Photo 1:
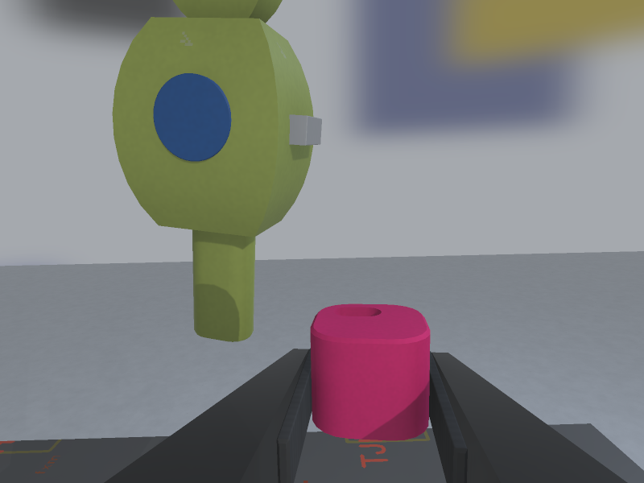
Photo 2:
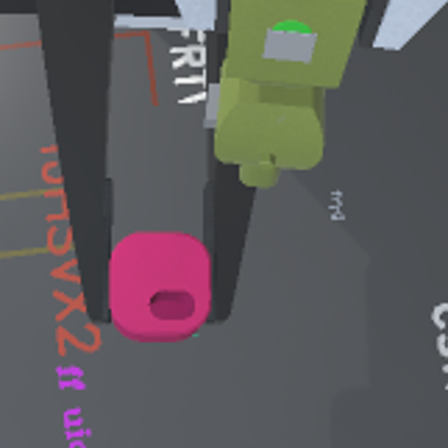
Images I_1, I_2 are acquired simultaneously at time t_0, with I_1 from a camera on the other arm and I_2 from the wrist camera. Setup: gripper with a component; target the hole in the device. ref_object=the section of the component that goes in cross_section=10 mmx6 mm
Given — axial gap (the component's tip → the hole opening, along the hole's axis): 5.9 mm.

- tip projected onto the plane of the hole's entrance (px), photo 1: [225, 365]
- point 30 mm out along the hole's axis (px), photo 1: [356, 185]
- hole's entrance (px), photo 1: [357, 311]
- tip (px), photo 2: [258, 176]
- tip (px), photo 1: [223, 331]
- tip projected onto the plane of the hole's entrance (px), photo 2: [254, 183]
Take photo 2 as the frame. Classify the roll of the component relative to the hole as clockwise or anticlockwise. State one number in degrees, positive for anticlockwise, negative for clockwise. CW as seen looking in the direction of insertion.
-5.7
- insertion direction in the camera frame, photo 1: [0.02, 0.99, 0.12]
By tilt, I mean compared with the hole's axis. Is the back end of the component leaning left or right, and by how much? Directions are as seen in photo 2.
Left, 5.7°
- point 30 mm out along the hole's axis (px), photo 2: [181, 284]
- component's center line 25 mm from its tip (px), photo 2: [267, 129]
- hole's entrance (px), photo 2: [172, 305]
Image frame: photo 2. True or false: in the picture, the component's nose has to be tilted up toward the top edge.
True
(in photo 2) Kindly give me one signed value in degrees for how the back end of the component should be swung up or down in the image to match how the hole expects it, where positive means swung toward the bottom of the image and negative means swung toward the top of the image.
+7.0°
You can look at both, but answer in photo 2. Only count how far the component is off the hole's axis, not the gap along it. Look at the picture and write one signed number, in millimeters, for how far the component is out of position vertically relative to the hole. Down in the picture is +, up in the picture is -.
-32 mm
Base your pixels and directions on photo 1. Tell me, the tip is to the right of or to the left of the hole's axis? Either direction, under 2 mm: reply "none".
left
